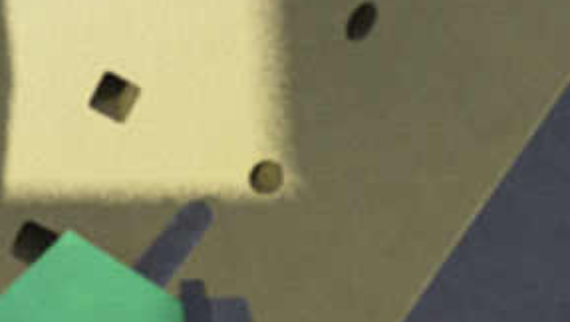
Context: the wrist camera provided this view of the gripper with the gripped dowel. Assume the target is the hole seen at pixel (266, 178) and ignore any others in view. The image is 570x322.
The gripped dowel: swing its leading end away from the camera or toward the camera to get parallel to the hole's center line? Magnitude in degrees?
6° toward

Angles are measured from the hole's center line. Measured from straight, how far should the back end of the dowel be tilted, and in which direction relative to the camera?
6°, away from the camera

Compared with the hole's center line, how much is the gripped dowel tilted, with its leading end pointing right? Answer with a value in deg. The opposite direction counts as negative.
17
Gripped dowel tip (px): (196, 216)
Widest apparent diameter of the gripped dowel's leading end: 34 px
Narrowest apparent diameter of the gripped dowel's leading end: 31 px
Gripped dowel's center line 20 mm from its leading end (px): (152, 272)
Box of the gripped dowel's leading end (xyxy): [180, 199, 212, 232]
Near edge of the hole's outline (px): (261, 161)
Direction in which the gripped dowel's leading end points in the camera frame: [0.31, -0.41, 0.86]
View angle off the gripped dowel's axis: 23°
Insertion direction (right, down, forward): [0.00, -0.43, 0.90]
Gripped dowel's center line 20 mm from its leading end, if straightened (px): (208, 275)
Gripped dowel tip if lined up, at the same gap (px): (275, 198)
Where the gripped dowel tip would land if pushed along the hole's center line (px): (191, 194)
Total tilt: 18°
